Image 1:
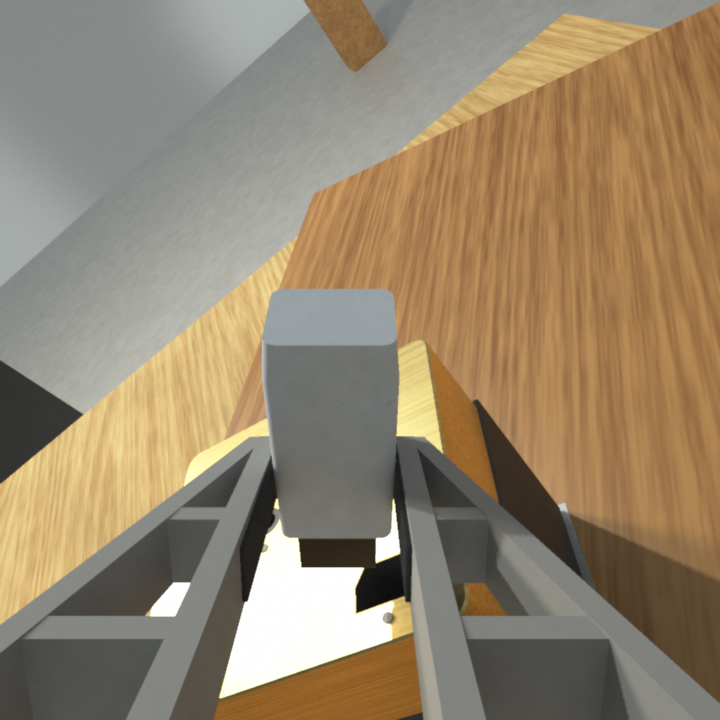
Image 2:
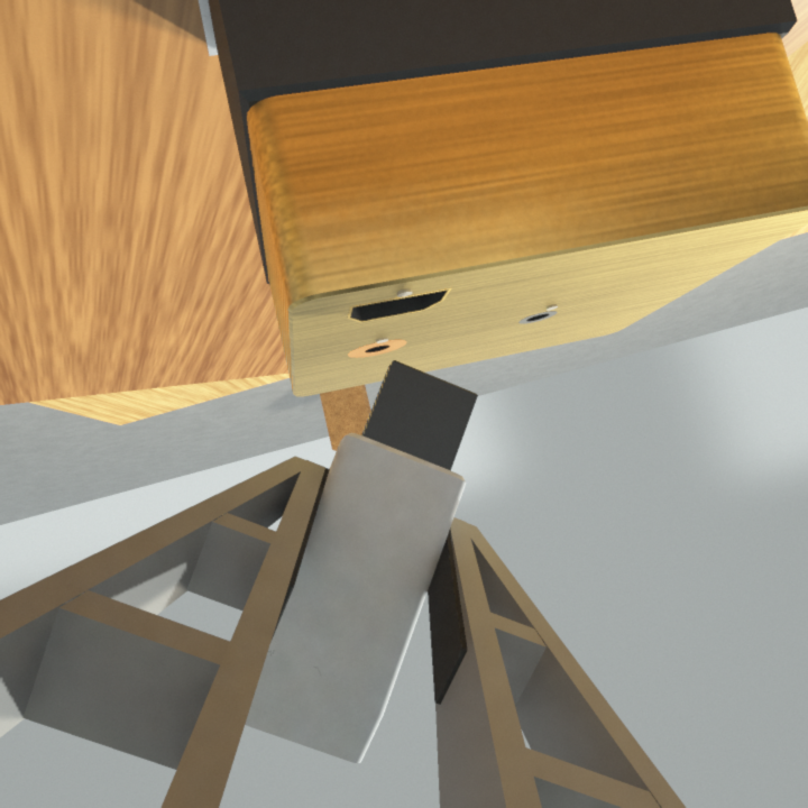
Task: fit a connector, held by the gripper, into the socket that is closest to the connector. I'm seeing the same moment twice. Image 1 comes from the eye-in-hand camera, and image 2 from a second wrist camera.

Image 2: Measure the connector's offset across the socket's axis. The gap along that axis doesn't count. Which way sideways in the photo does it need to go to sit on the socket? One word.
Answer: left
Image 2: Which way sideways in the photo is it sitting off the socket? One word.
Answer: right
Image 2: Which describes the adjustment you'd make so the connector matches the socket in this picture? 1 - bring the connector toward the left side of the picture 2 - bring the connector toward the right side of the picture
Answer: 1
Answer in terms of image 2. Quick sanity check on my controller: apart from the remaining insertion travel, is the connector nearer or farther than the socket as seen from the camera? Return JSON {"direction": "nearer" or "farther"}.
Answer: {"direction": "farther"}
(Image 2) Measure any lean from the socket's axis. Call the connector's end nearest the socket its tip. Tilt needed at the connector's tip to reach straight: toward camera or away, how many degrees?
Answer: Toward, 7°
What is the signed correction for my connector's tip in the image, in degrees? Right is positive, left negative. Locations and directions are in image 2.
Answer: -33°
